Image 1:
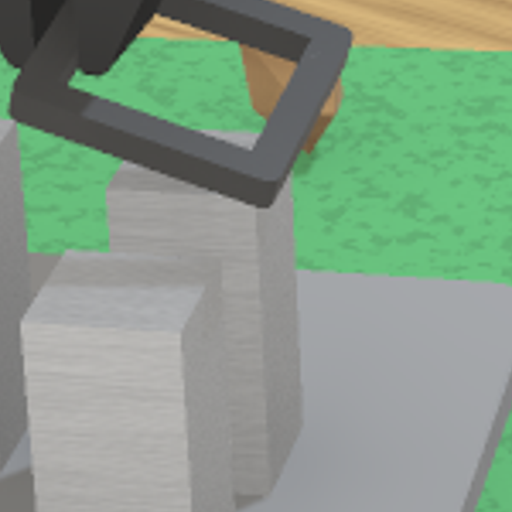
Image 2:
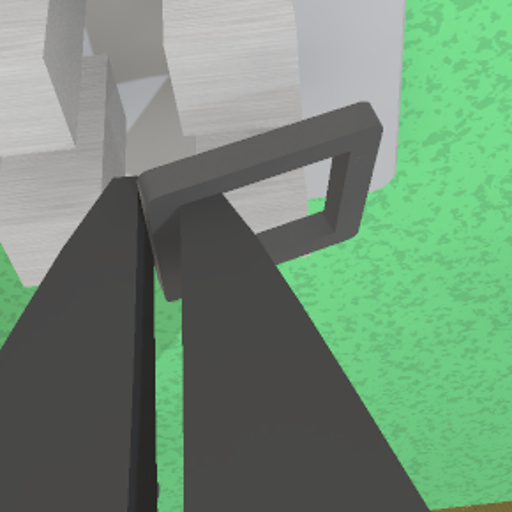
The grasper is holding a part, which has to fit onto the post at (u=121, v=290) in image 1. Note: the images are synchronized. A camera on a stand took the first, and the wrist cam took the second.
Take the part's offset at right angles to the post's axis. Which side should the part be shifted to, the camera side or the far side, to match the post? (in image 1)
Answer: The camera side, 23 mm.
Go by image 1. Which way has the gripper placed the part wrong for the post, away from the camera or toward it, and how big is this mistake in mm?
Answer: Away from the camera, 23 mm.
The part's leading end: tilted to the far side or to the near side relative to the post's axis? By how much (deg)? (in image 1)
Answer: 15.9 degrees to the far side
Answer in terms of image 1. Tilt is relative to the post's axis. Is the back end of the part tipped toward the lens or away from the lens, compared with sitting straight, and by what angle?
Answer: Toward the lens, 15.9°
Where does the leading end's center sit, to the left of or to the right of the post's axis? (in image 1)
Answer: Right
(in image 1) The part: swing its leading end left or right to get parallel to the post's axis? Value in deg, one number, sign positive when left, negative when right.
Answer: -12.5
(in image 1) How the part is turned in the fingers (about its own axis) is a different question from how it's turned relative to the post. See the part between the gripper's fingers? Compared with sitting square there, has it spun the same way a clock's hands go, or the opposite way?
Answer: It has spun the same way as a clock's hands, by 1.6°.
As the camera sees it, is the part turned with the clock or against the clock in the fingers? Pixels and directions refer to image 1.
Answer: with
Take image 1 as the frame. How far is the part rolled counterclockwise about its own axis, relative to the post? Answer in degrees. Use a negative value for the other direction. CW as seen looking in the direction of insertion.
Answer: -3.3
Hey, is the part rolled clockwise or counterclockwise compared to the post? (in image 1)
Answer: Clockwise
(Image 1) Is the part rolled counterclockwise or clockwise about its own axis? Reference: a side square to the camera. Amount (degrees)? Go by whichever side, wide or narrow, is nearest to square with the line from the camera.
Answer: 11.0 degrees clockwise
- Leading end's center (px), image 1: (180, 88)
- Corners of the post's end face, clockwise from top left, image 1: (66, 249), (220, 259), (180, 333), (20, 321)
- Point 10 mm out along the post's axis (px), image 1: (115, 205)
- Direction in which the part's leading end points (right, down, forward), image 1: [-0.18, 0.74, 0.65]
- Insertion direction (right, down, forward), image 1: [0.05, 0.89, 0.44]
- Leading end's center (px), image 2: (254, 196)
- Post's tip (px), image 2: (257, 231)
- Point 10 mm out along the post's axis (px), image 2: (261, 280)
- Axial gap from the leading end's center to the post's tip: 13 mm
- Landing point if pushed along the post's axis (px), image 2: (248, 128)
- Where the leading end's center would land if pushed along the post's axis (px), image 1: (187, 193)
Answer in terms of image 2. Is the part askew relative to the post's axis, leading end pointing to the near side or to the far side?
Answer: Near side
